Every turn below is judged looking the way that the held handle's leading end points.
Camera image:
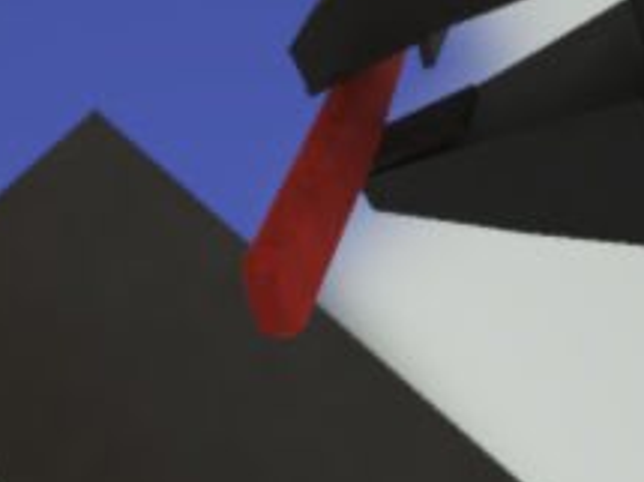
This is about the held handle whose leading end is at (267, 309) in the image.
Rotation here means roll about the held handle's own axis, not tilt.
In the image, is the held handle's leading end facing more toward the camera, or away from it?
Toward
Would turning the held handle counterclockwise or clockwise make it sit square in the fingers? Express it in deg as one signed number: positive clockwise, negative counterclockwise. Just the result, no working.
13
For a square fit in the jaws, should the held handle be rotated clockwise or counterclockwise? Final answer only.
Clockwise
